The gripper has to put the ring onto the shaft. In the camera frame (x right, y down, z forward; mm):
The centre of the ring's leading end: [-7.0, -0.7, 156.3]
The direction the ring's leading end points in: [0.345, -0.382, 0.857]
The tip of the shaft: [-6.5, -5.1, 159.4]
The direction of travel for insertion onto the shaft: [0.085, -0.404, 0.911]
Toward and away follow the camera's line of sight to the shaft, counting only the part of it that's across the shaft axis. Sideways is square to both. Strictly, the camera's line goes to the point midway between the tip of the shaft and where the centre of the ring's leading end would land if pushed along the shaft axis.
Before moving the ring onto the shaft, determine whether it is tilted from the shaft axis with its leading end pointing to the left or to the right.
right
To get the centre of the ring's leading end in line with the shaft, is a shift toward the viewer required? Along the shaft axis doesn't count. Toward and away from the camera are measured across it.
yes
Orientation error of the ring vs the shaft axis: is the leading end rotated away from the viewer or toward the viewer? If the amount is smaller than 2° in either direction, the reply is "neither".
toward
